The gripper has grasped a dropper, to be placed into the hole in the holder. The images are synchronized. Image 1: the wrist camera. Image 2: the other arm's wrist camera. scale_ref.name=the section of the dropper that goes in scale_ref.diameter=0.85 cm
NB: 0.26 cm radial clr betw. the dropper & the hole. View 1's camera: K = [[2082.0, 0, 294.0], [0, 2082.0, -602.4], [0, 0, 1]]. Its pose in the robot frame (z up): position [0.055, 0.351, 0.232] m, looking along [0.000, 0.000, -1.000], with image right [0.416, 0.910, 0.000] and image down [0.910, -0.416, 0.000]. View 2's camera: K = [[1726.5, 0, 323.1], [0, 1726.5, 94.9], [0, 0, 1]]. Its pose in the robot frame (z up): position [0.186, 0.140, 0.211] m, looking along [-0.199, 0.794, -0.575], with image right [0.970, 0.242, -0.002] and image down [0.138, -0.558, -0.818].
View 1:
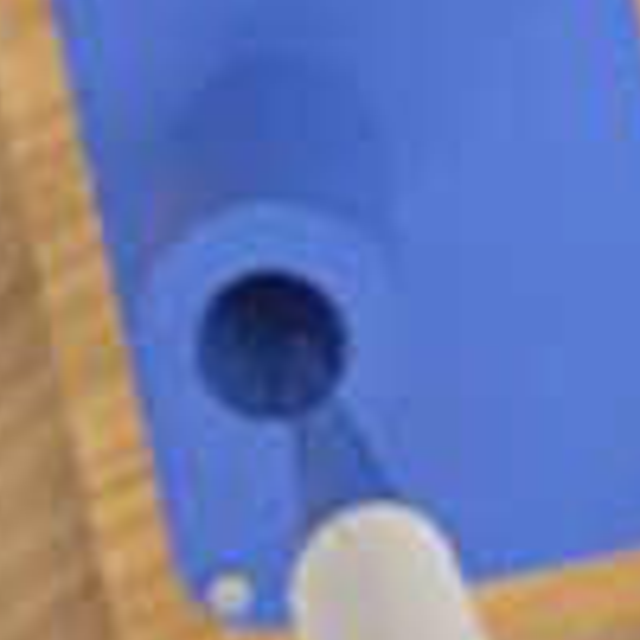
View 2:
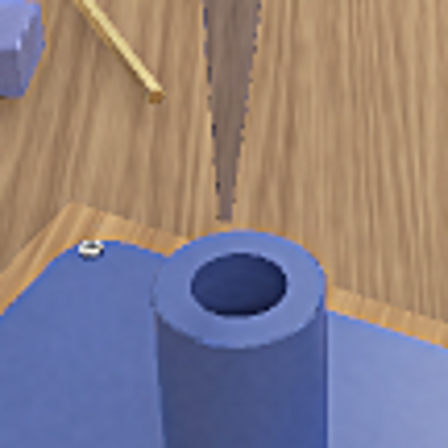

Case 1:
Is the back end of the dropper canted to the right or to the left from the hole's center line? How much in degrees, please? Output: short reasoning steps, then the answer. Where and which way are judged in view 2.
Leading end at (224, 219)
30 mm back along its center line: (230, 25)
If it were straight, that would be at (216, 39)
The difference has a component of 14.9 px to the right
At about 7.68 px/mm, that's 14.9 / 7.68 = 1.9 mm
Its back end leans asin(1.9 / 30) = 4° that way, so its leading end points to the left
Final answer: 4° right

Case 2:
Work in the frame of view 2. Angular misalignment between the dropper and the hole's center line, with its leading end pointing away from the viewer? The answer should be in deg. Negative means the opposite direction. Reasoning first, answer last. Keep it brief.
If it were straight, the dropper would be seen about 51° from end-on
It's seen about 58° from end-on
Its back end leans 58 - 51 = 7° away from the viewer, so its leading end points toward the viewer
Final answer: -7

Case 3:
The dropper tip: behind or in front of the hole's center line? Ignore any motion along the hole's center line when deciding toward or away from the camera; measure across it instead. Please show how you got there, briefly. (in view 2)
View 2: leading end at (224, 219), hole at (239, 284)
View 1: leading end at (293, 344), hole at (271, 346)
Let g be the gap along the axis, d the offset away from view 2's camera, and s the offset to the right in view 2
s ≈ -1.6 mm
In view 2 it looks 9.1 mm out along the axis: 0.75 g + 0.66 d = 9.1
In view 1 it looks -0.2 mm out along the axis: 0.41 g - 0.63 d + 0.65 s = -0.2
Solving: g = 8.5 mm, d = 4.2 mm
Final answer: Behind
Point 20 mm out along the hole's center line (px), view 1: (268, 463)
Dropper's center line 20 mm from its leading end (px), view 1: (330, 455)
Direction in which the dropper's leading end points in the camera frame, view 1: [-0.14, 0.04, 0.99]
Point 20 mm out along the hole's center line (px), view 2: (234, 171)
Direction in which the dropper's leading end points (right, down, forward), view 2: [-0.05, 0.88, 0.46]
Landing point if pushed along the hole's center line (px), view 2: (226, 265)
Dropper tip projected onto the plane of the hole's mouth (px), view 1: (293, 300)

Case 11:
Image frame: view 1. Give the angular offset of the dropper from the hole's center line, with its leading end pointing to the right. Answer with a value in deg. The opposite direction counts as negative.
-8

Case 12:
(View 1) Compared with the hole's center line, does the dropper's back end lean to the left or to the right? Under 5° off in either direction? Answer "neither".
Right
